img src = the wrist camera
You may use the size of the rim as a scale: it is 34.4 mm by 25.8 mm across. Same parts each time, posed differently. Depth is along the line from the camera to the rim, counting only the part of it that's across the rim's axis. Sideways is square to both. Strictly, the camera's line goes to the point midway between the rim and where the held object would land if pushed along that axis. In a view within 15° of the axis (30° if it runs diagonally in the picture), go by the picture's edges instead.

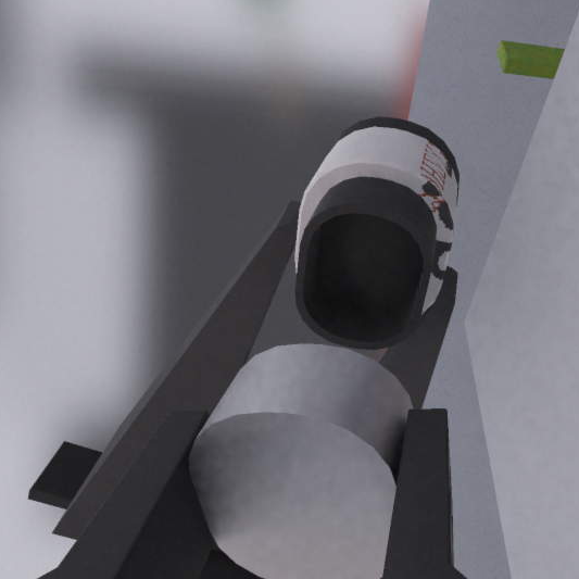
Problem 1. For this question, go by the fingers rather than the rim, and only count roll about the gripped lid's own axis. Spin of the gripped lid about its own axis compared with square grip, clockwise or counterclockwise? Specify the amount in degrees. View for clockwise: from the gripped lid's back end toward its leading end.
0°

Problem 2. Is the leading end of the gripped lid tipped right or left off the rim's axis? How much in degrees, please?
right, 4°

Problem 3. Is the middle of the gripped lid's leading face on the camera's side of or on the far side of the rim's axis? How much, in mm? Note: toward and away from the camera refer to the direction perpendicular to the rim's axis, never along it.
far side, 12.5 mm

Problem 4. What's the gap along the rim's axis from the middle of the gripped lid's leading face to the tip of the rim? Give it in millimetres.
29.0 mm

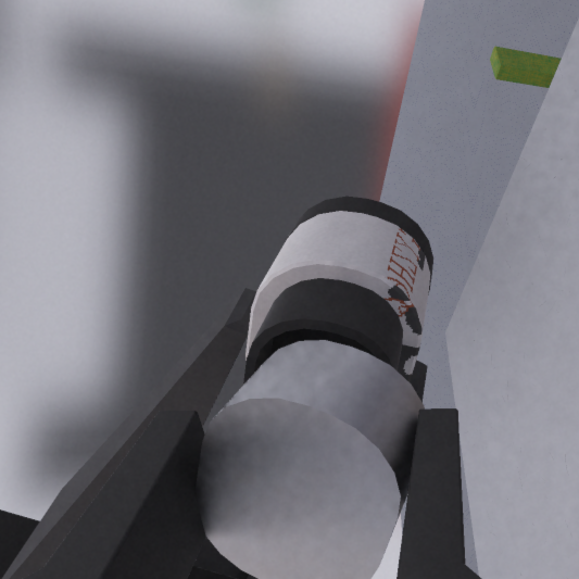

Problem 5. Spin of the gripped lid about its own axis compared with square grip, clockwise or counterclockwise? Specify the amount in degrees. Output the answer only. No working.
clockwise, 19°

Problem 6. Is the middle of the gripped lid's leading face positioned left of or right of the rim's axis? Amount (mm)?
right, 5.0 mm

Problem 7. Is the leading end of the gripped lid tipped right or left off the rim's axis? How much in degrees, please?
right, 12°

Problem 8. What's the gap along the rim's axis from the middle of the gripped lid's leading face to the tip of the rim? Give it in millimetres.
8.1 mm

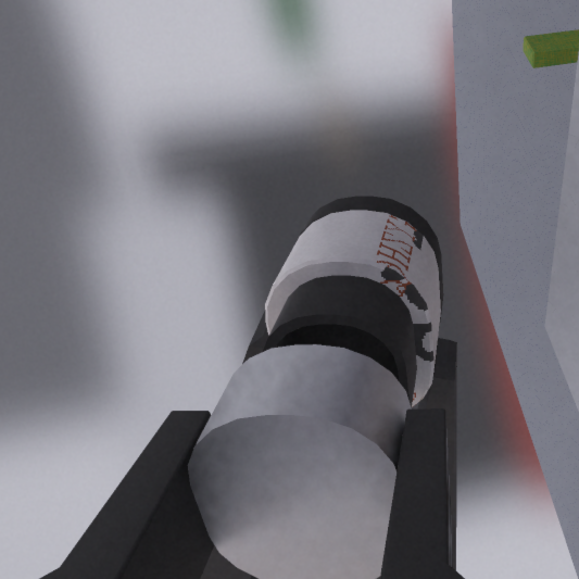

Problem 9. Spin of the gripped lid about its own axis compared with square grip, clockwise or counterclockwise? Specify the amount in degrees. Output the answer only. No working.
0°

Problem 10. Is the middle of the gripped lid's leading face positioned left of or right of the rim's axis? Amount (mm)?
0.0 mm

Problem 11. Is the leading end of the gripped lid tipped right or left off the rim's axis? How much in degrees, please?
0°

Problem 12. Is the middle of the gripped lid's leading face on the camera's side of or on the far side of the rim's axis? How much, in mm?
0.0 mm

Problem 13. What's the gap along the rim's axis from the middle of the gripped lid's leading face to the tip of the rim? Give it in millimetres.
11.0 mm

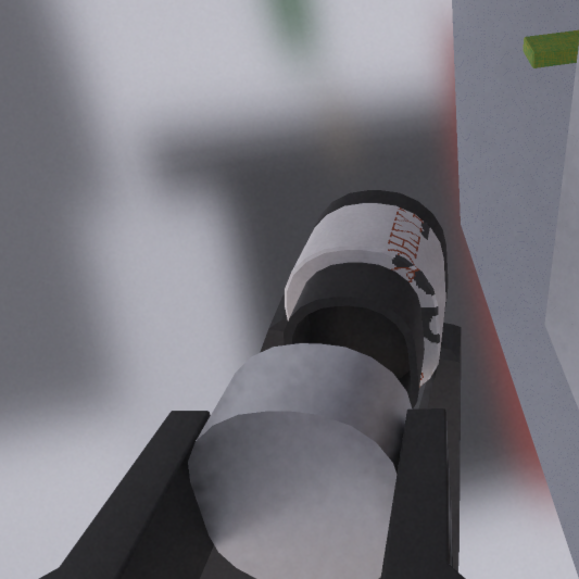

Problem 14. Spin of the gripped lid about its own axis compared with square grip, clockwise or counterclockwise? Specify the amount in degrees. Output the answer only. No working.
0°

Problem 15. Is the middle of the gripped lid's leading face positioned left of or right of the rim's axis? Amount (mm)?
left, 1.3 mm

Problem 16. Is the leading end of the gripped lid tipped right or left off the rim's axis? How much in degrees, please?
right, 1°

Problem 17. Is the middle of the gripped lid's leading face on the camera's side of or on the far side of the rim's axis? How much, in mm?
camera's side, 2.6 mm

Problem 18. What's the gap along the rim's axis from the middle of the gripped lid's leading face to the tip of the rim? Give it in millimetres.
20.9 mm

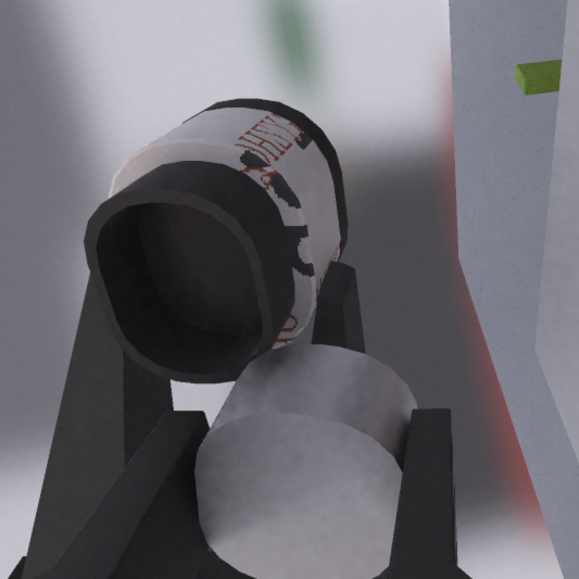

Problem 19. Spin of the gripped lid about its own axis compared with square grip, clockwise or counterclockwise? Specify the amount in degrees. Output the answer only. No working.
clockwise, 10°

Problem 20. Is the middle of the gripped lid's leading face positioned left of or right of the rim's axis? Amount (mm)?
right, 30.2 mm

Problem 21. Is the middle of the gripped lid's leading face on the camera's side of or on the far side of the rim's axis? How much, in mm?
far side, 12.4 mm

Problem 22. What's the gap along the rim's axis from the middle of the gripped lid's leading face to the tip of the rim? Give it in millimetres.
2.1 mm

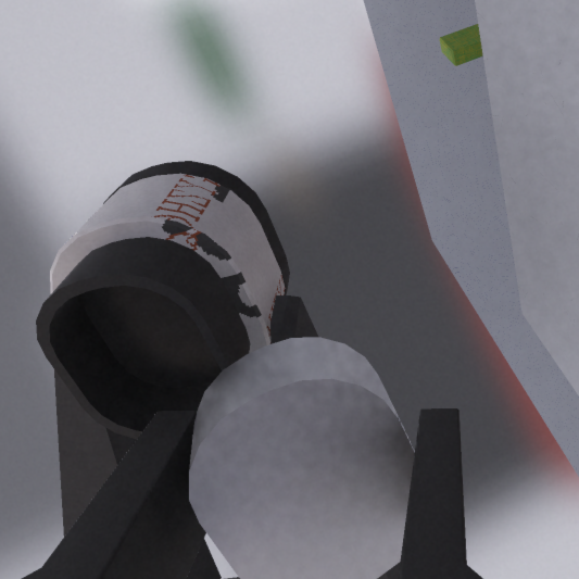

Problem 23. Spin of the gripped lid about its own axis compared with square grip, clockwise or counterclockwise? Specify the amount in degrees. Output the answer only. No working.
counterclockwise, 19°

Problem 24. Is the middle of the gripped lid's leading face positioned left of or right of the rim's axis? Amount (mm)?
right, 29.1 mm

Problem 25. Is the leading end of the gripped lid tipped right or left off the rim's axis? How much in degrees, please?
left, 8°

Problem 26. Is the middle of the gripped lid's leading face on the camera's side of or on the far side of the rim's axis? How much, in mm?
far side, 1.0 mm

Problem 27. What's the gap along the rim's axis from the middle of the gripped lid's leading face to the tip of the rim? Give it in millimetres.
8.6 mm
